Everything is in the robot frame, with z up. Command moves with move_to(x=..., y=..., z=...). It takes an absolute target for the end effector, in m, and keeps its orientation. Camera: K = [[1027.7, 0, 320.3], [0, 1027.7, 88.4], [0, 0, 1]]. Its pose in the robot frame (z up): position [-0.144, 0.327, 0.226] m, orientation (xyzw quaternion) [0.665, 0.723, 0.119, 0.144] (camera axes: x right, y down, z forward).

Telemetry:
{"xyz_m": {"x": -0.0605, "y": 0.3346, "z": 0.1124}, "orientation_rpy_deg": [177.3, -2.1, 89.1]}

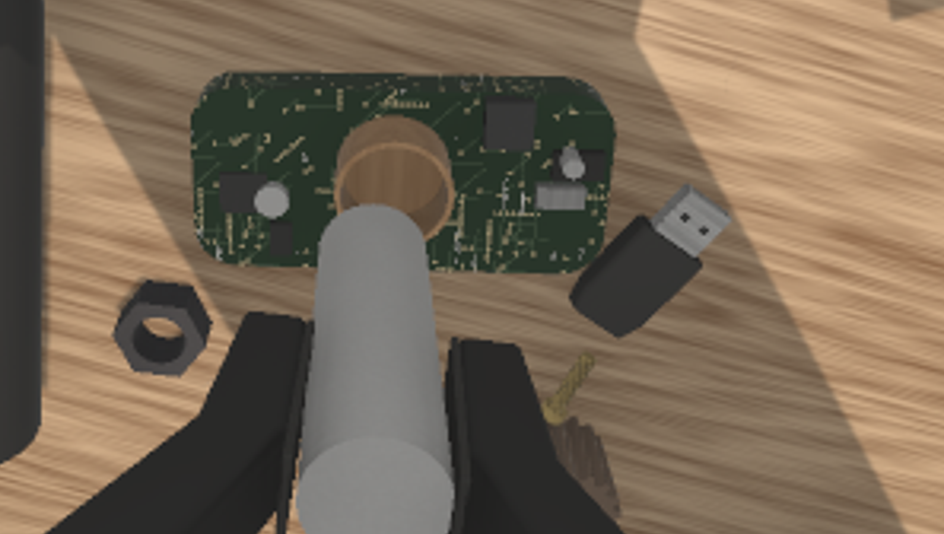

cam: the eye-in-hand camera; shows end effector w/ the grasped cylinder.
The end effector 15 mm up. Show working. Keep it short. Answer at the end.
Now at {"x": -0.0605, "y": 0.3346, "z": 0.1124}
Move by {"x": 0.0000, "y": 0.0000, "z": 0.0150}
x: -0.0605 + 0.0000 = -0.0605
y: 0.3346 + 0.0000 = 0.3346
z: 0.1124 + 0.0150 = 0.1274
Answer: move_to(x=-0.0605, y=0.3346, z=0.1274)
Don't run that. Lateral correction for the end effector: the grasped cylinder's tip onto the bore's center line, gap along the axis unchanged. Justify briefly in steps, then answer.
Now at {"x": -0.0605, "y": 0.3346, "z": 0.1124}
Move by {"x": 0.0095, "y": 0.0051, "z": 0.0000}
x: -0.0605 + 0.0095 = -0.0510
y: 0.3346 + 0.0051 = 0.3397
z: 0.1124 + 0.0000 = 0.1124
Answer: move_to(x=-0.0510, y=0.3397, z=0.1124)
